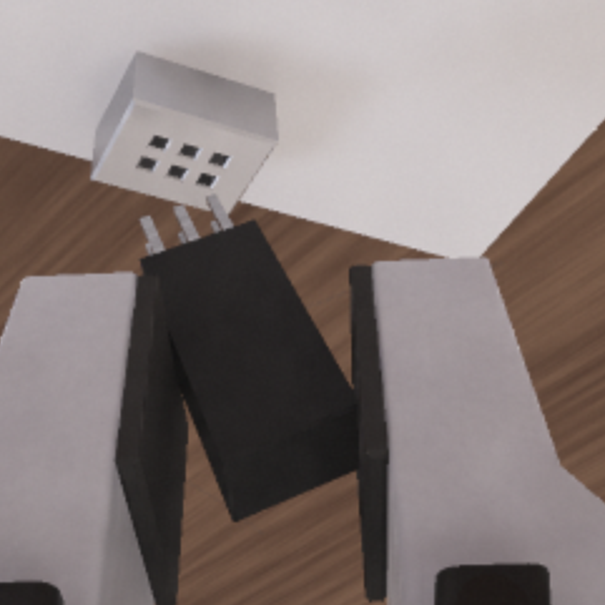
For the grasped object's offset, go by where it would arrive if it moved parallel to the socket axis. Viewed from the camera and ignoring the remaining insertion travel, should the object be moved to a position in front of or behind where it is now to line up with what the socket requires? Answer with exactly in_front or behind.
behind

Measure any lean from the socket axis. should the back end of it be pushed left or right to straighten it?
left

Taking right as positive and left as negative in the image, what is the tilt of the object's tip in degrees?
-18.0°

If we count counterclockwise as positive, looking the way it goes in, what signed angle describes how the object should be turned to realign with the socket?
-28.9°

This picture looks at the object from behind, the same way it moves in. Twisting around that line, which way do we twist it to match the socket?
Clockwise.

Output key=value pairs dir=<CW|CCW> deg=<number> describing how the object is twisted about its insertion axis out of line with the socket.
dir=CCW deg=28.9

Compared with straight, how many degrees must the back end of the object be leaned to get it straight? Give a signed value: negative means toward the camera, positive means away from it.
+10.2°

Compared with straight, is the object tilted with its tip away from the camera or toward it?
It's tilted with its tip away from the camera.

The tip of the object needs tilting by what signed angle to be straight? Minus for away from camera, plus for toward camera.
+10.2°
